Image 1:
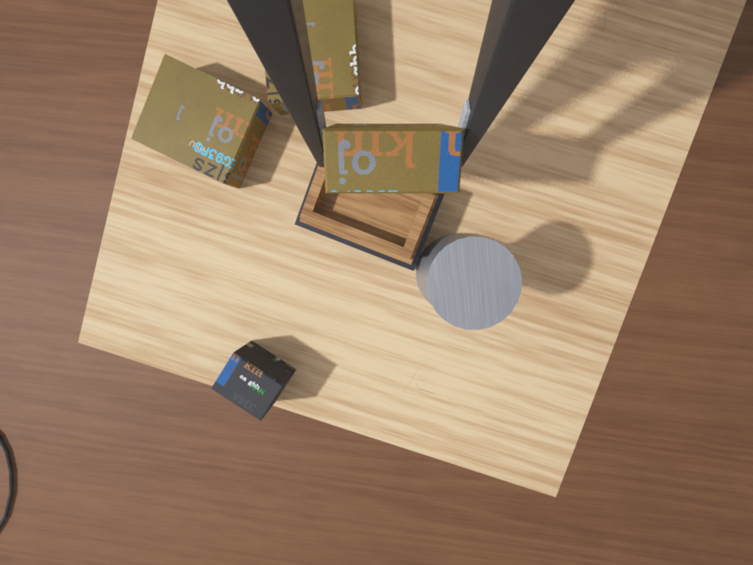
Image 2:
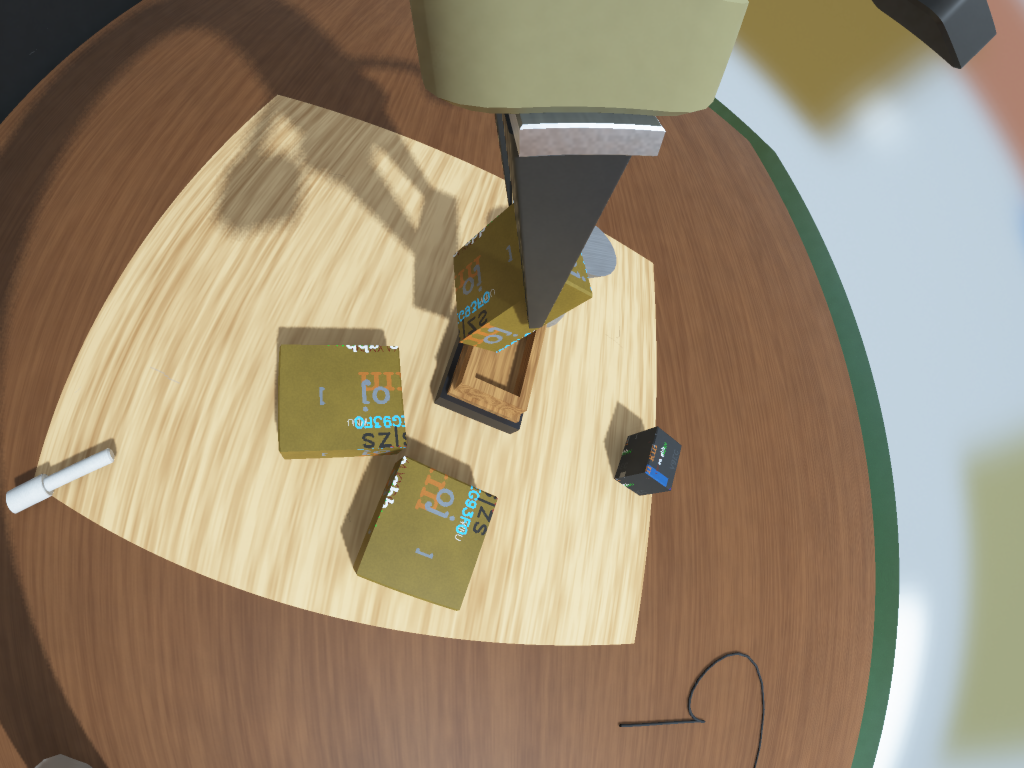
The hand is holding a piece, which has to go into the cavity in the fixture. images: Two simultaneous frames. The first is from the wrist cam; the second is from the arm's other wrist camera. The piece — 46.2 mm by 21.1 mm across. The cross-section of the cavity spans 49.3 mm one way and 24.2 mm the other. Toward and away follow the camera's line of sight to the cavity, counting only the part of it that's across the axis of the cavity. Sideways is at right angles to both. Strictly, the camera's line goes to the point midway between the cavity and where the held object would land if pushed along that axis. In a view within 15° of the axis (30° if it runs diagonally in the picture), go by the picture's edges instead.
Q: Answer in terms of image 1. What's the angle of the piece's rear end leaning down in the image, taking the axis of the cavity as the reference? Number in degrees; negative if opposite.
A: 17.0

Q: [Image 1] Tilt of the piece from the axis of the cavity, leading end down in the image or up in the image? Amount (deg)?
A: 17.0 degrees up

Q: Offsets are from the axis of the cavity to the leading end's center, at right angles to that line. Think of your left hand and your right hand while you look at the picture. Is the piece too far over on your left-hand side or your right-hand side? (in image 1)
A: It's too far over on the right-hand side.

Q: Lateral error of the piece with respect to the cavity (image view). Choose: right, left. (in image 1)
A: Right

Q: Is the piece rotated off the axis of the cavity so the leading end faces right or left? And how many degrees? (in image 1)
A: 3.0 degrees left

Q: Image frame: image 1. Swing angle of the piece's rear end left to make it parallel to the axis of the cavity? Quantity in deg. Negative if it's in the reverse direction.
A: 3.0

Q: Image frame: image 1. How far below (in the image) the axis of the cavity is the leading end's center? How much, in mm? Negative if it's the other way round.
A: -25.0

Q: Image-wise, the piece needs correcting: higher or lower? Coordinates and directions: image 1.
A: Lower

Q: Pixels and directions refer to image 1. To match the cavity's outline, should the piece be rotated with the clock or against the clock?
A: with

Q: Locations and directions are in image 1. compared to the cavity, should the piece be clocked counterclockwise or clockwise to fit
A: clockwise
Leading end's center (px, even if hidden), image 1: (388, 148)
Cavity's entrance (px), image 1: (366, 206)
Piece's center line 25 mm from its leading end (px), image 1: (390, 153)
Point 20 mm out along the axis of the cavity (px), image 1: (363, 203)
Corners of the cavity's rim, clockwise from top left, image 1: (329, 165), (421, 201), (403, 247), (312, 211)
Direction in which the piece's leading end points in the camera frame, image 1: [0.00, -0.38, 0.92]
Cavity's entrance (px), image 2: (509, 344)
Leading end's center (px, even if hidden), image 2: (473, 303)
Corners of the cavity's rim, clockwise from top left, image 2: (500, 296), (539, 316), (519, 397), (474, 377)
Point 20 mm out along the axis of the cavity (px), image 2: (528, 327)
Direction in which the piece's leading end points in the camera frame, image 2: [-0.68, 0.34, 0.65]
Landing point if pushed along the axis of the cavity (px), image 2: (461, 318)
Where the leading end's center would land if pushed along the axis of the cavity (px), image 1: (389, 155)
